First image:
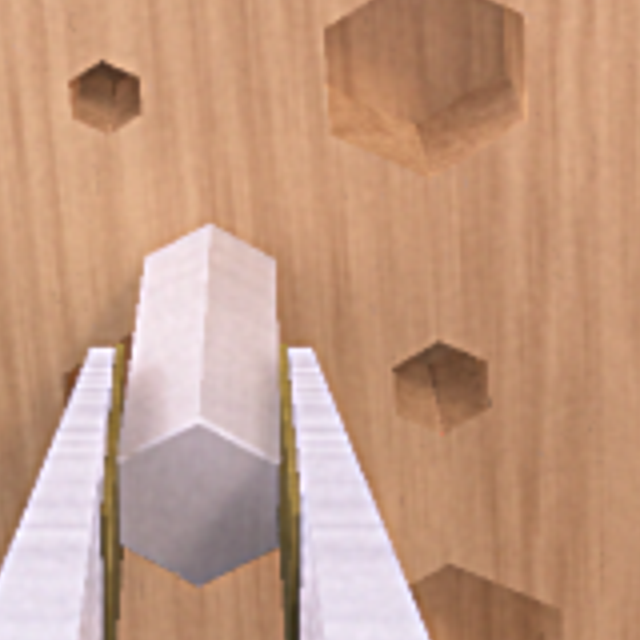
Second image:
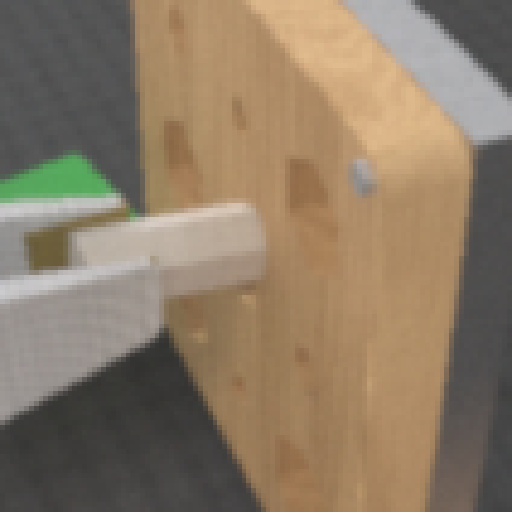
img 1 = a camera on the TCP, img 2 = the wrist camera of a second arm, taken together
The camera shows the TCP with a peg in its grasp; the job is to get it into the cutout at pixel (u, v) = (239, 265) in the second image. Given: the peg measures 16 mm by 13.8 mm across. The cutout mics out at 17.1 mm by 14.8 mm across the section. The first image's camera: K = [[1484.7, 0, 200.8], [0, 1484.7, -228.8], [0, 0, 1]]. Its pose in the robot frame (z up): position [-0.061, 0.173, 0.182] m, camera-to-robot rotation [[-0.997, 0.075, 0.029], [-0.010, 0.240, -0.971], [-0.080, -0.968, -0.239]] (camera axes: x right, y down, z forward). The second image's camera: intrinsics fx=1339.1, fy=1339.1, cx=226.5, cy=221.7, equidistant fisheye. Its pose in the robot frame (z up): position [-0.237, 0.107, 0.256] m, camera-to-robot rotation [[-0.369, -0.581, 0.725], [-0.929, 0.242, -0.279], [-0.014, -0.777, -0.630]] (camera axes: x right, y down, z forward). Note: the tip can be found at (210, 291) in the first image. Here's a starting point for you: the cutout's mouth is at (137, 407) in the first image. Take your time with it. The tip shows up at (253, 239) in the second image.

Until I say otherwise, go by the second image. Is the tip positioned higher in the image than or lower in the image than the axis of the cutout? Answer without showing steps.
higher
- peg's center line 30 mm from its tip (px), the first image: (200, 466)
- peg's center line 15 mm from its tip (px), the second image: (180, 253)
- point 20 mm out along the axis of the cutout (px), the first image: (127, 542)
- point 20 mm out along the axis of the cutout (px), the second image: (148, 290)
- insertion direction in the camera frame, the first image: [0.01, -0.24, 0.97]
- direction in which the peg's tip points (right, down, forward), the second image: [0.93, -0.17, 0.31]
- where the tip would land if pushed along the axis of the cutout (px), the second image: (257, 238)

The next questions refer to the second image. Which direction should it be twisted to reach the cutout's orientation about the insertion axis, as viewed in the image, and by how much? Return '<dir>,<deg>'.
counterclockwise,5

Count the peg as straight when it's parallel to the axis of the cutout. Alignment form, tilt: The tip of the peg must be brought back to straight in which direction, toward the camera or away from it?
The tip must be brought back 2° toward the camera.

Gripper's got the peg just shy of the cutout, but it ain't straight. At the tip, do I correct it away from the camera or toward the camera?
Toward
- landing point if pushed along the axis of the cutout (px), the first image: (210, 287)

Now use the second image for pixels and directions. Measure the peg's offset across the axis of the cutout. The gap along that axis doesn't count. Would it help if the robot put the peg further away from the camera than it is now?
Yes

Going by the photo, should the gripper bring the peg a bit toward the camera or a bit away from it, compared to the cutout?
A bit away from the camera, 16 mm.

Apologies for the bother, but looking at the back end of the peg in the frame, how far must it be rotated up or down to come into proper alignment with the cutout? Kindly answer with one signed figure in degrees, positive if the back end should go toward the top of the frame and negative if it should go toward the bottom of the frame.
-4°

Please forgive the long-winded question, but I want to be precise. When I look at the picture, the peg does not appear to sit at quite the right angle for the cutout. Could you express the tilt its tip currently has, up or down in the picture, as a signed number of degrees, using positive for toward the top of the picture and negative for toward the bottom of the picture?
-4°
